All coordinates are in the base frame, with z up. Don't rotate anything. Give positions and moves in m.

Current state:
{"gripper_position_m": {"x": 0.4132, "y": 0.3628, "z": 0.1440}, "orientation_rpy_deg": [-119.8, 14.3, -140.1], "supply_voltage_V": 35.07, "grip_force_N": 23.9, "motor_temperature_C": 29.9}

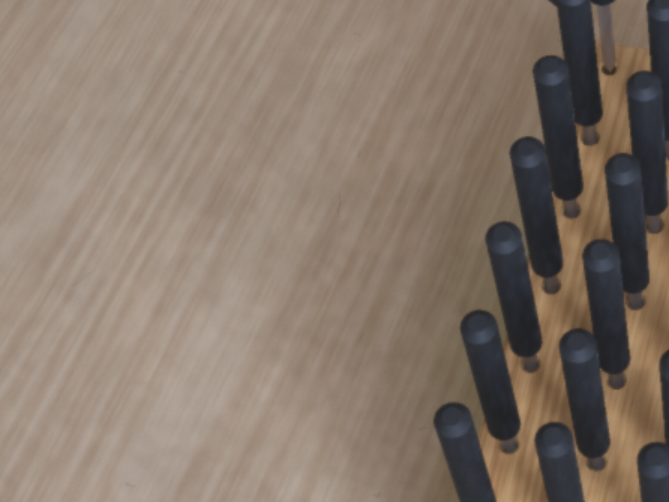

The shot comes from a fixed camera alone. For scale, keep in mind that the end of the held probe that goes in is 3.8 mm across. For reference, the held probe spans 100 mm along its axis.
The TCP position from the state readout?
{"x": 0.4132, "y": 0.3628, "z": 0.1440}

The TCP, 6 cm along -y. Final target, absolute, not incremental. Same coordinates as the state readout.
{"x": 0.4132, "y": 0.3028, "z": 0.1440}

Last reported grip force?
23.9 N
